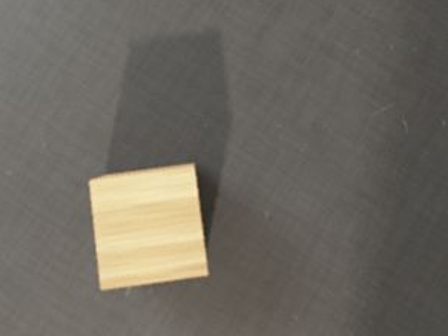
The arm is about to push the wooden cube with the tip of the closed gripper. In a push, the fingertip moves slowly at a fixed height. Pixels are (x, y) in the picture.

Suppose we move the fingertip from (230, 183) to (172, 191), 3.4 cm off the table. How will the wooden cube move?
It slides, and turns counterclockwise by about 15° (seen from above).
